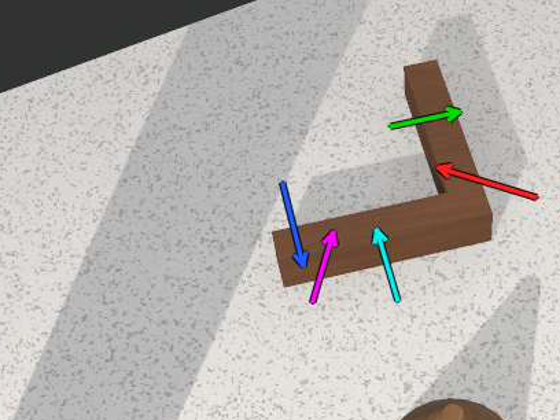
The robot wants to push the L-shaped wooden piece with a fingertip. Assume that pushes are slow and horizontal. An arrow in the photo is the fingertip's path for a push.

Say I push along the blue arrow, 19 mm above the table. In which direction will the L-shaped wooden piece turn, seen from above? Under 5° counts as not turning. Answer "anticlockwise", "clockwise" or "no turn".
anticlockwise
